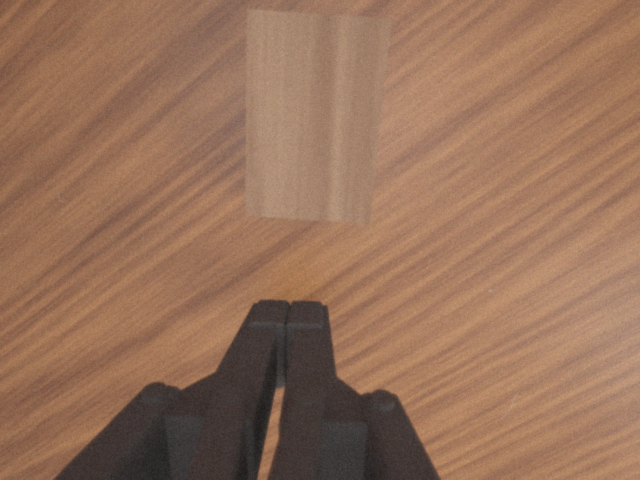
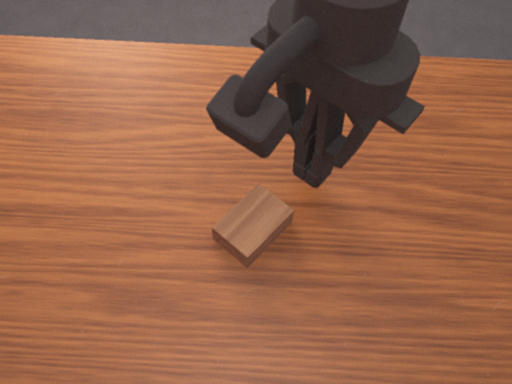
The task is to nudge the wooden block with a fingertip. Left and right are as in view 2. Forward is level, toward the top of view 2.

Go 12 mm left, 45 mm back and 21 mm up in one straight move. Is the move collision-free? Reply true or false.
true
